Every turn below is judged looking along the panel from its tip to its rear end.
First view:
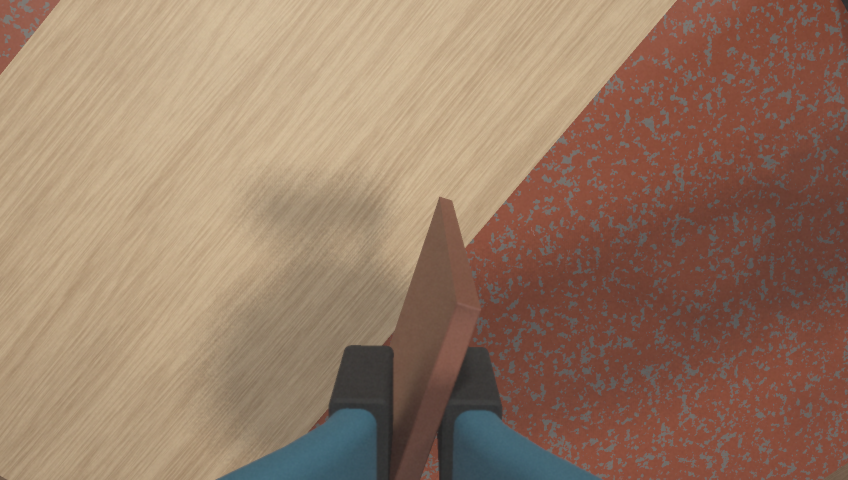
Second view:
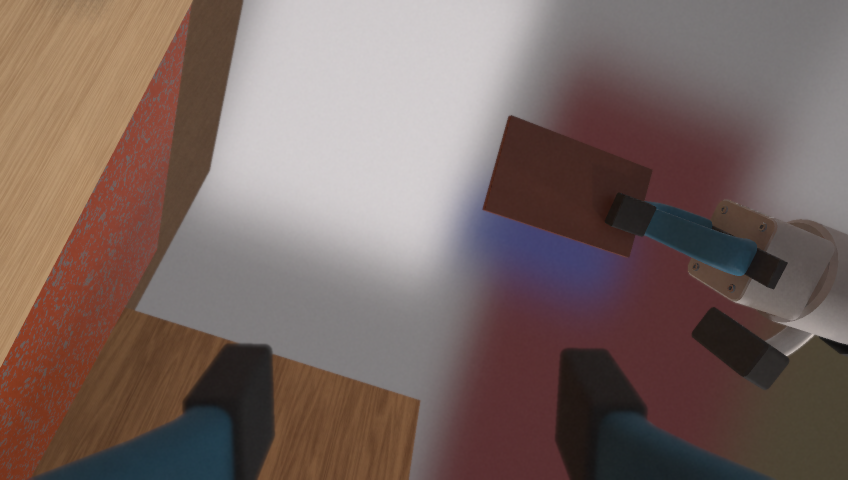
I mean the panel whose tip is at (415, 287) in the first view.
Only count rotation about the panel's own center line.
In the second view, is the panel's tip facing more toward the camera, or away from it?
toward
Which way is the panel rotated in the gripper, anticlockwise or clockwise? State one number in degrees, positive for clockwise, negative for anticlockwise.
-17
